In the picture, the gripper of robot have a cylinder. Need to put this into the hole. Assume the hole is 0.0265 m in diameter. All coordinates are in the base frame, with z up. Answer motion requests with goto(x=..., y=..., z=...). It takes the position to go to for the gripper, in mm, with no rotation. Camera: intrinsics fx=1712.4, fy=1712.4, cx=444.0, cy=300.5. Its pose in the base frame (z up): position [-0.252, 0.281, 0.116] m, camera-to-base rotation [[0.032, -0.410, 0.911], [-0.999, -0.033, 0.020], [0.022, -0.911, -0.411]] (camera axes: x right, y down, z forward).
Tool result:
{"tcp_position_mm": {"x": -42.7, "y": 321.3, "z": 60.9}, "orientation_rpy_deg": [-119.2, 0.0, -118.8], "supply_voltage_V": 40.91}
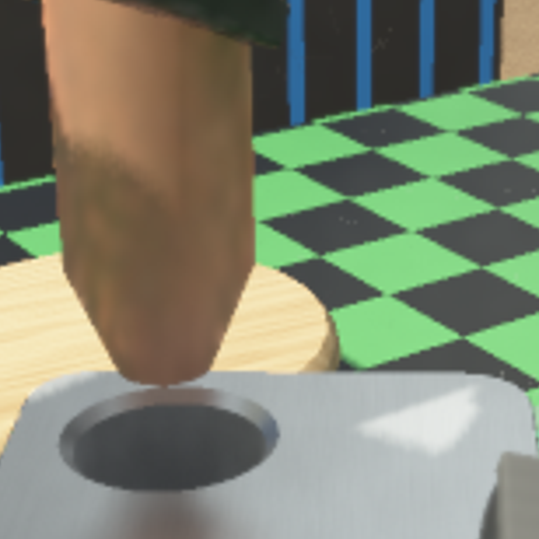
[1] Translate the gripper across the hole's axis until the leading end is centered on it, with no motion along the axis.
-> goto(x=-42.5, y=321.2, z=60.9)

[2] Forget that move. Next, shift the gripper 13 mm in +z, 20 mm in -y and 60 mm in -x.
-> goto(x=-102.7, y=301.3, z=73.9)
